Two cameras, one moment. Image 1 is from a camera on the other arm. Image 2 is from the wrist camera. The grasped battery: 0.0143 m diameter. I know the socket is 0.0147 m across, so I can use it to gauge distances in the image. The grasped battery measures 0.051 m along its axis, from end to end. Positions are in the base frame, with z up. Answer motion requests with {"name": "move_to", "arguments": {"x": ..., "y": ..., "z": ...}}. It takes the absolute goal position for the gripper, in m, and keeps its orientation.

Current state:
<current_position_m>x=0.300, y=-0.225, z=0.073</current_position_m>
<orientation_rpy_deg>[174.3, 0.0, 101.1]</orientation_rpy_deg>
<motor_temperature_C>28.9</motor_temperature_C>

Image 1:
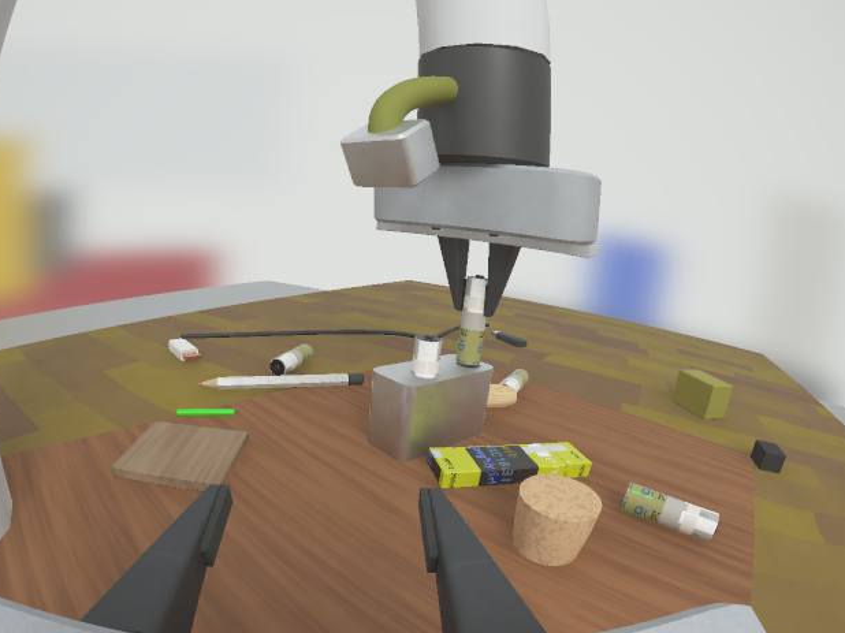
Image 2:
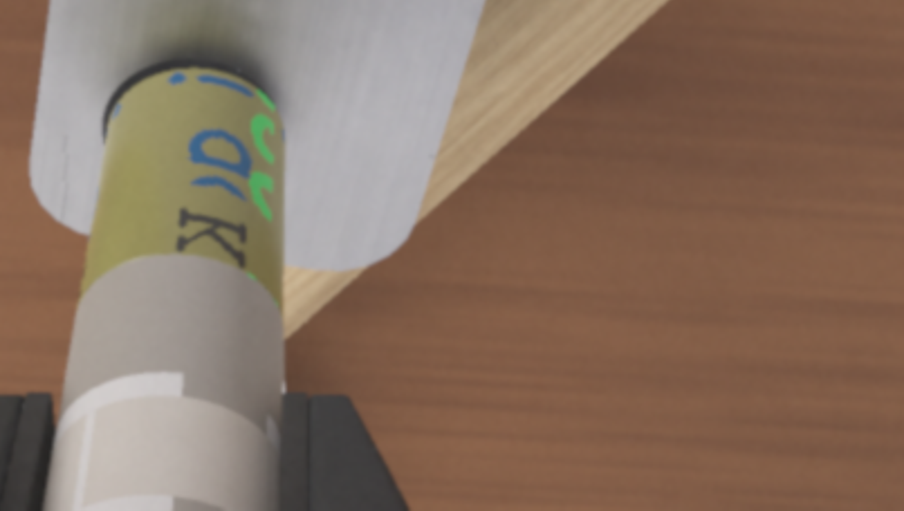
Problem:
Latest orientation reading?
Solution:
[174.3, 0.0, 101.1]
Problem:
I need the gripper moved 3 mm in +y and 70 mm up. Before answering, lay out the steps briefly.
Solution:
Now at x=0.300, y=-0.225, z=0.073
Move by x=0.000, y=0.003, z=0.070
x: 0.300 + 0.000 = 0.300
y: -0.225 + 0.003 = -0.222
z: 0.073 + 0.070 = 0.143
Answer: {"name": "move_to", "arguments": {"x": 0.300, "y": -0.222, "z": 0.143}}
